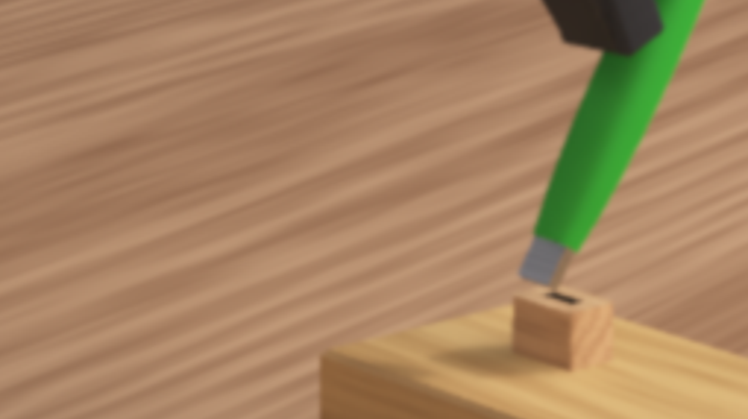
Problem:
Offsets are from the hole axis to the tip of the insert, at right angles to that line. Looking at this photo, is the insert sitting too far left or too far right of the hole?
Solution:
It's sitting too far left.
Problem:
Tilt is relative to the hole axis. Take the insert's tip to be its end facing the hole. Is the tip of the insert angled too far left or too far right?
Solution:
Too far left
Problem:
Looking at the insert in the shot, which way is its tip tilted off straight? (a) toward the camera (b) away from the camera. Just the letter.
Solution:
a
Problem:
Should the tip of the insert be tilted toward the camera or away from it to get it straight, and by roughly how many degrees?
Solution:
Away from the camera, 22°
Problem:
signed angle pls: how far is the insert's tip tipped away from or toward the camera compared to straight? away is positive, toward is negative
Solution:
-22°
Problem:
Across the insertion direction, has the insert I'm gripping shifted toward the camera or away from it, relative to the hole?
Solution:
It has shifted toward the camera.
